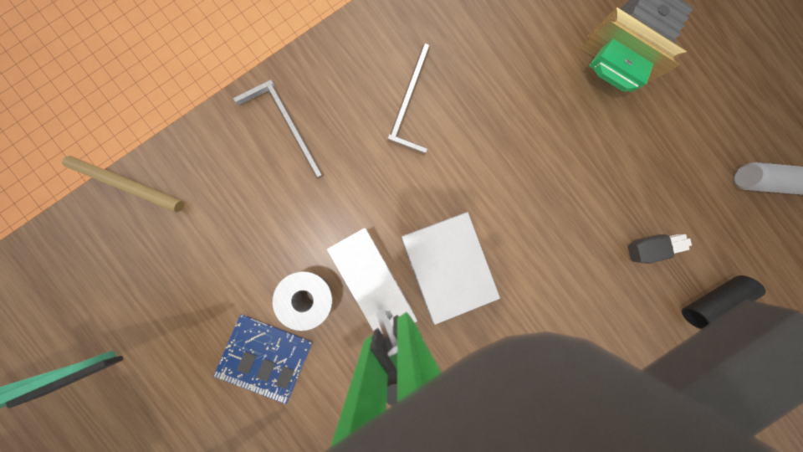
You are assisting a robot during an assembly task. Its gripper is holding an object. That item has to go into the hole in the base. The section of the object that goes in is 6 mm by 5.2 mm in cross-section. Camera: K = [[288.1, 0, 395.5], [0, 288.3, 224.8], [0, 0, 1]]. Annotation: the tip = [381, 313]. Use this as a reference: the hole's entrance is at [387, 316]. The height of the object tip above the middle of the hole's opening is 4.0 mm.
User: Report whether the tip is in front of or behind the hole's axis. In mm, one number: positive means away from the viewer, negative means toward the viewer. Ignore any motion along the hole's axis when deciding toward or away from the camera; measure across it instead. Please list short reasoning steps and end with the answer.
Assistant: Tip at [381, 313], hole at [387, 316]
Gap along the axis ≈ 4.0 mm
Pushed straight in, it lands at [381, 312]
Its miss has a component of 5.0 px toward the viewer
Scale that way ≈ 1.66 px/mm
Offset = 5.0 / 1.66 = 3.0 mm
Final answer: -3.0

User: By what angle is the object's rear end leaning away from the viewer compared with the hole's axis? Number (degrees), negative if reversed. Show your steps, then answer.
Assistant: Tip at [381, 313]
50 mm back along its center line: [390, 337]
If it were straight, that would be at [382, 345]
The difference has a component of 7.0 px toward the viewer
At about 2.4 px/mm, that's 7.0 / 2.4 = 2.9 mm
Its rear end leans asin(2.9 / 50) = 3° that way, so its tip points away from the viewer
Final answer: -3

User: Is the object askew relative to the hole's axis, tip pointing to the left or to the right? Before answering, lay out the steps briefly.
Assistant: Tip at [381, 313]
50 mm back along its center line: [390, 337]
If it were straight, that would be at [382, 345]
The difference has a component of 9.0 px to the right
At about 2.37 px/mm, that's 9.0 / 2.37 = 3.8 mm
Its rear end leans asin(3.8 / 50) = 4° that way, so its tip points to the left
Final answer: left

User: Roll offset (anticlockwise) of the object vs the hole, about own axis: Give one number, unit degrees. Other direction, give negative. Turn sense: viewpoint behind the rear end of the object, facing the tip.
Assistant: 1

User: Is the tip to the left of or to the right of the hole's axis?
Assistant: left
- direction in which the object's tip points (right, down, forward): [-0.13, 0.10, 0.99]
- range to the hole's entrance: 18.4 cm
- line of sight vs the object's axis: 12°
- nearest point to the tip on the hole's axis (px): [387, 318]
